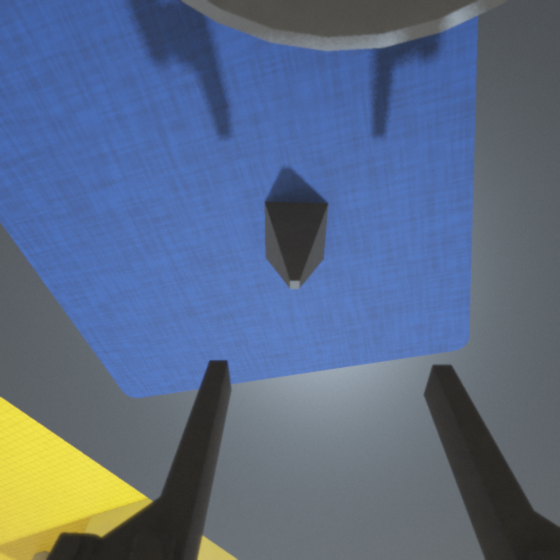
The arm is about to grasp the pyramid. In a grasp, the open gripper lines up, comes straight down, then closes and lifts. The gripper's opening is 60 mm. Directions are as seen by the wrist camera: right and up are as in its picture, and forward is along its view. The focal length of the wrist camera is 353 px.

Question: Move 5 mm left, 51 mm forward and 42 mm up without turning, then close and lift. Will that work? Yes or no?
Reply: Yes

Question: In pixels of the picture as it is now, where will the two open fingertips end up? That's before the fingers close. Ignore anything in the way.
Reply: (234, 252) and (369, 252)

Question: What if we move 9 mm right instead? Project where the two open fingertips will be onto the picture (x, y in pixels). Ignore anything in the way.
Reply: (258, 375) and (457, 380)

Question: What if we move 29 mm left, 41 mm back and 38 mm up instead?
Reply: (49, 236) and (363, 238)
